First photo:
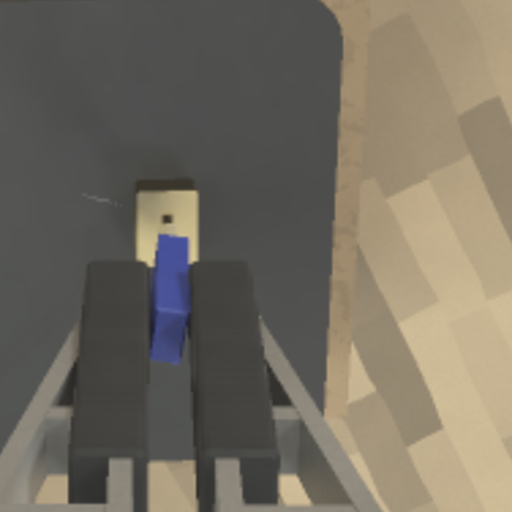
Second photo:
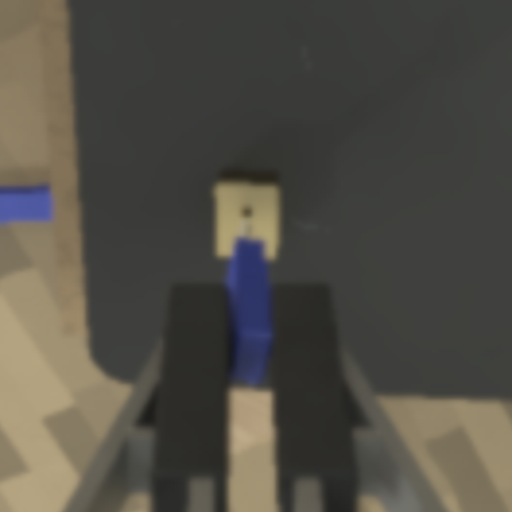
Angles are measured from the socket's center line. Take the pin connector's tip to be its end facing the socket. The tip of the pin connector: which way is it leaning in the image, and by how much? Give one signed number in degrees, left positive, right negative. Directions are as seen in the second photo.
6°

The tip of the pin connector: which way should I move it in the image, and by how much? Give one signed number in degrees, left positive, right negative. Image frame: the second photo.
-6°
